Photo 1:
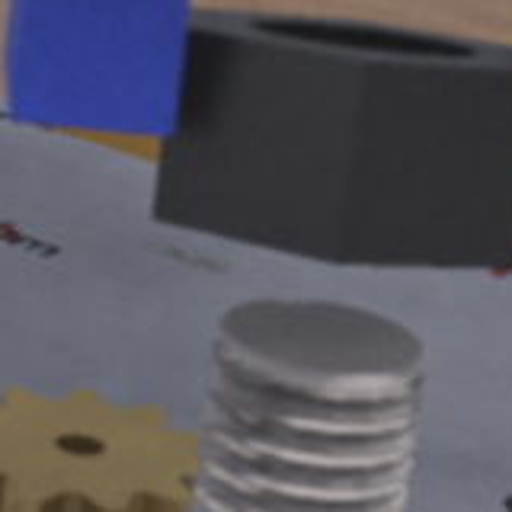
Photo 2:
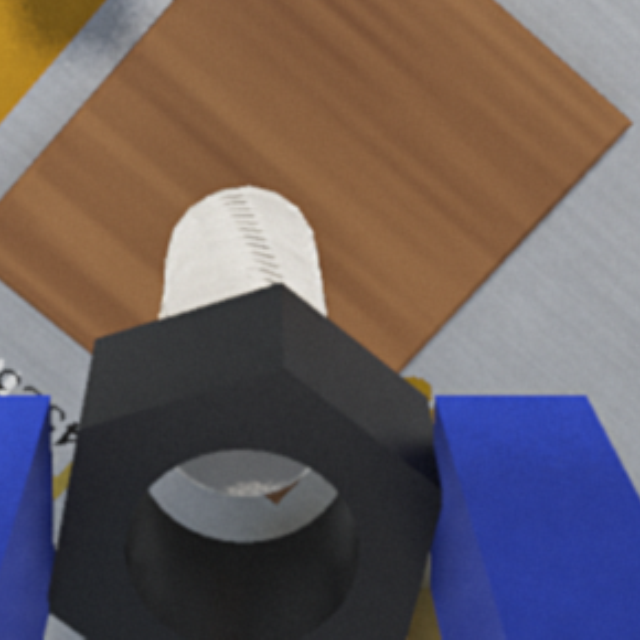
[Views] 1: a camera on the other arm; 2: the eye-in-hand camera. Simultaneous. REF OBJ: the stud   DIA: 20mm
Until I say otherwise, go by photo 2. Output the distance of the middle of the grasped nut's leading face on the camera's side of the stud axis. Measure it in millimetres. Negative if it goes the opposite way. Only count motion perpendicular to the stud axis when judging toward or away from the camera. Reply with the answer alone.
0.0

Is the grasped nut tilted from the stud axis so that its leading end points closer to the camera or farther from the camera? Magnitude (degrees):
closer, 8.1 degrees

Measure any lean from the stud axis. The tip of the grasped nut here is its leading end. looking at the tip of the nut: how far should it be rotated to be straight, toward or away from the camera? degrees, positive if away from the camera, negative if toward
+8.1°
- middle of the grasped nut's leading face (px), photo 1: (338, 227)
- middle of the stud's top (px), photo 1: (322, 335)
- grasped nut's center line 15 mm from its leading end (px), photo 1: (360, 60)
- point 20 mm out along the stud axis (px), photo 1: (355, 122)
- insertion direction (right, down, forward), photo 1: [-0.12, 0.96, 0.26]
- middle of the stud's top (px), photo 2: (243, 411)
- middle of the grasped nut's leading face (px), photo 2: (243, 450)
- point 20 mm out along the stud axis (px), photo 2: (243, 493)
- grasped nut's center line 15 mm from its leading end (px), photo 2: (242, 539)
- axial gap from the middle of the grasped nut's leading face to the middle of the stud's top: 10.3 mm
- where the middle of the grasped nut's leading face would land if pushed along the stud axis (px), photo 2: (243, 410)
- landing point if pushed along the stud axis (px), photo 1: (321, 335)
